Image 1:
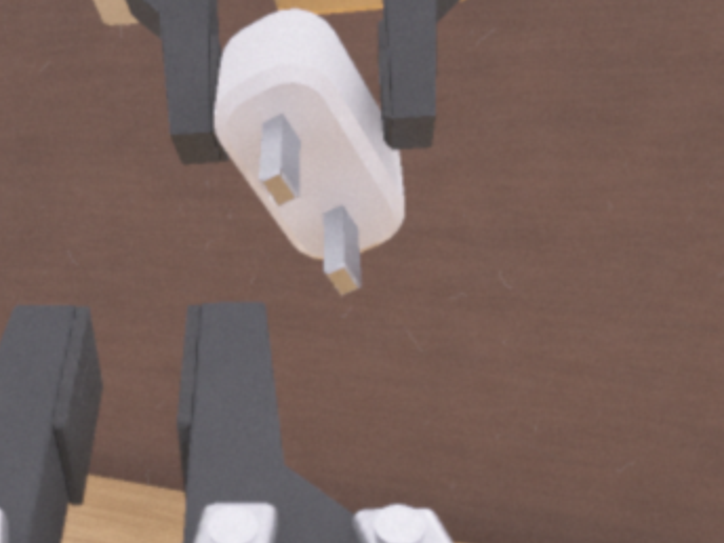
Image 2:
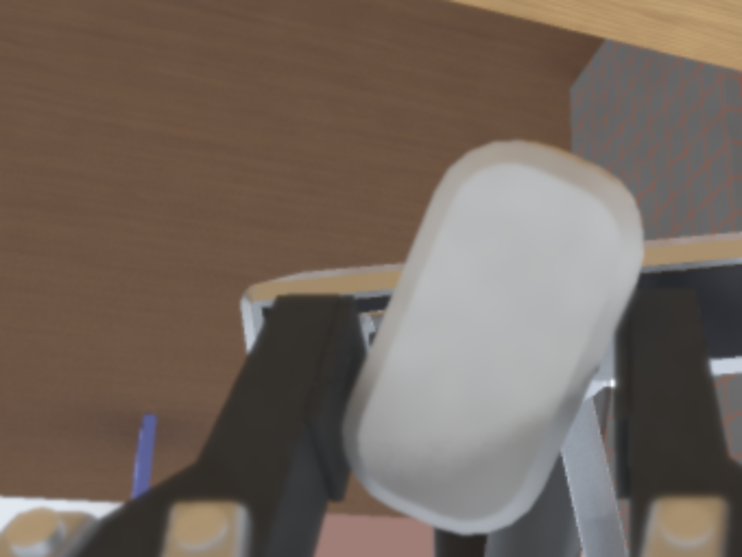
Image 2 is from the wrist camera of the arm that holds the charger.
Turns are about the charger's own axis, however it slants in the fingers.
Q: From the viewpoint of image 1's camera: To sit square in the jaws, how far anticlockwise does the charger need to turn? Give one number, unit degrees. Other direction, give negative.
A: -25
